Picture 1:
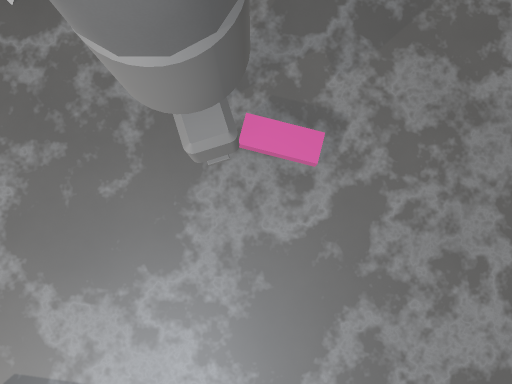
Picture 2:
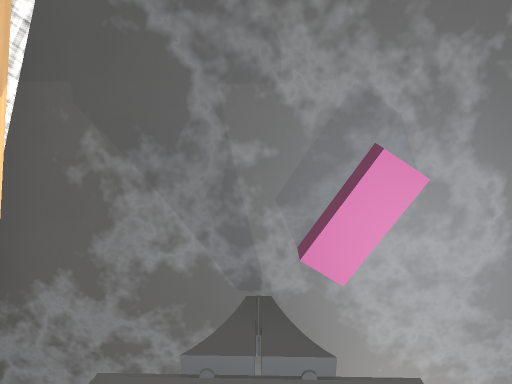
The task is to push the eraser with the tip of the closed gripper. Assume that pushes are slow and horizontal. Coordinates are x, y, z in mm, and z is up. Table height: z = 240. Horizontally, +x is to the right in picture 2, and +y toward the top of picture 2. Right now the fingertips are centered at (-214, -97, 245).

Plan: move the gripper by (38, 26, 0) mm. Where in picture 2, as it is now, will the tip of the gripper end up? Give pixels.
(339, 256)

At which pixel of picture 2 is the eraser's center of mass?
(358, 216)

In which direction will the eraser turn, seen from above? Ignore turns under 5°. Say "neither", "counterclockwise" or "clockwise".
counterclockwise

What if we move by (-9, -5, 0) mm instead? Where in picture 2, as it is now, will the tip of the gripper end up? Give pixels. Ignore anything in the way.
(239, 313)

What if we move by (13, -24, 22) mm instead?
(286, 379)
